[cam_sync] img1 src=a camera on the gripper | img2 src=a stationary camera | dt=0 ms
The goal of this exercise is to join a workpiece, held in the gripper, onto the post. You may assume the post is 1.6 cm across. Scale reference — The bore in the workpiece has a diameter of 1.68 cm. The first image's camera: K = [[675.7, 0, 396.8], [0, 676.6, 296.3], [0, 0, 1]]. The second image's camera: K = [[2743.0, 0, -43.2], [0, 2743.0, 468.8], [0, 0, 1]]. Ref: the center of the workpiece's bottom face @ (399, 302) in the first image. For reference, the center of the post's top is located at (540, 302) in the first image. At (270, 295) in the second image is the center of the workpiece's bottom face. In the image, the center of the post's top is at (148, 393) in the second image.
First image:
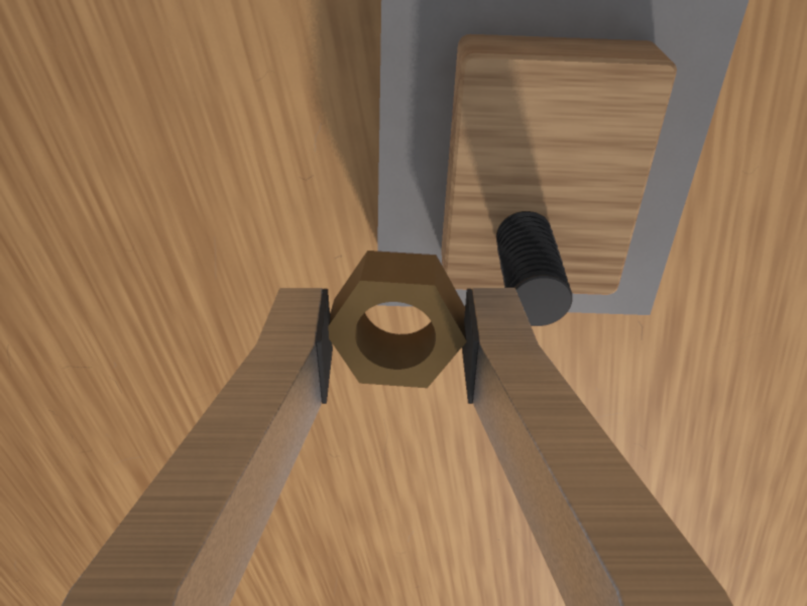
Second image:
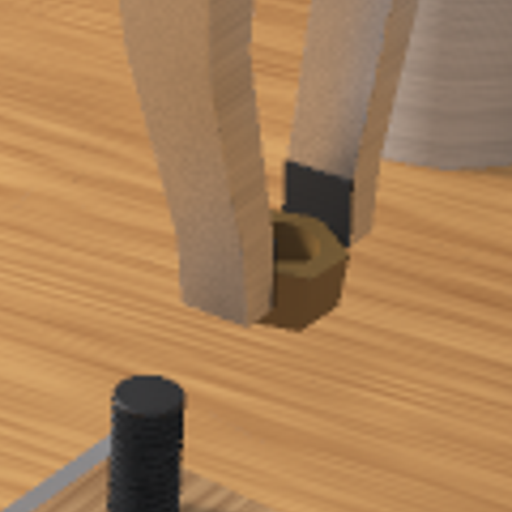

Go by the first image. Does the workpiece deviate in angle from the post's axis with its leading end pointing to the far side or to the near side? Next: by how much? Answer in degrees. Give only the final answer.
far side, 6°
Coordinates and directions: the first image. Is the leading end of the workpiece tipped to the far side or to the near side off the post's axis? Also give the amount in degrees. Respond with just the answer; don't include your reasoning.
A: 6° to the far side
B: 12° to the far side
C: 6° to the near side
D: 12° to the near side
A
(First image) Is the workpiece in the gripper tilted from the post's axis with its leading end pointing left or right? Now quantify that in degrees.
right, 2°
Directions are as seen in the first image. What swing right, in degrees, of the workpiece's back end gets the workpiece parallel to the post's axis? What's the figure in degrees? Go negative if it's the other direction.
2
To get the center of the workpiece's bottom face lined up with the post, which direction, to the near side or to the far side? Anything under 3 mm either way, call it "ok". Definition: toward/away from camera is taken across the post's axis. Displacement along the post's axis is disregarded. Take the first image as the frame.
far side
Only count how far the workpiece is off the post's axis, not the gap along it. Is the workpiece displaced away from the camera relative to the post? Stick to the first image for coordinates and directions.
No
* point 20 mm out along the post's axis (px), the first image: (554, 357)
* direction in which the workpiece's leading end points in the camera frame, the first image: [0.07, -0.51, 0.86]
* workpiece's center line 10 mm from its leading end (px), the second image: (278, 256)
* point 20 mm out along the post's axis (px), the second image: (152, 313)
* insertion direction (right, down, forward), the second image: [0.00, 0.81, 0.58]
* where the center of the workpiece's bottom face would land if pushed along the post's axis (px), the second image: (267, 337)
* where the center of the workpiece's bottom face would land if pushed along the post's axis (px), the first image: (400, 275)
